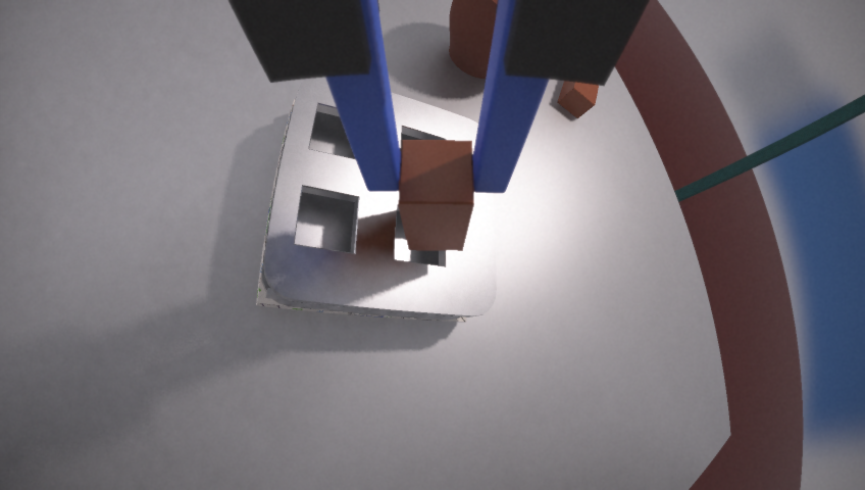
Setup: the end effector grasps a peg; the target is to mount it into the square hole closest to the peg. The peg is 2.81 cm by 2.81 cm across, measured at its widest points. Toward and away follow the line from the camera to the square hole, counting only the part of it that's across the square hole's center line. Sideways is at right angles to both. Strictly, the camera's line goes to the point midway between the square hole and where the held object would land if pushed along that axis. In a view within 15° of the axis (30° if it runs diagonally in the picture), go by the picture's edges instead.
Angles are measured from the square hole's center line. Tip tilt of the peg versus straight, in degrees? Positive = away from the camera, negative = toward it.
+23°
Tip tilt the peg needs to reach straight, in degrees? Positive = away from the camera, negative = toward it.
-23°
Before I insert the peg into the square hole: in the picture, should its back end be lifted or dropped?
Dropped
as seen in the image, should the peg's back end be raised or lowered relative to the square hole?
it should be lowered.
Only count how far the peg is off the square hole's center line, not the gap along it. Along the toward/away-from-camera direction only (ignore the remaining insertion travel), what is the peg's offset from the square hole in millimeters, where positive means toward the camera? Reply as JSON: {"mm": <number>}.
{"mm": -3.1}
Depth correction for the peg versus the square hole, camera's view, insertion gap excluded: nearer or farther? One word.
nearer
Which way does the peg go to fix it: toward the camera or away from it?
Toward the camera, 3.1 mm.
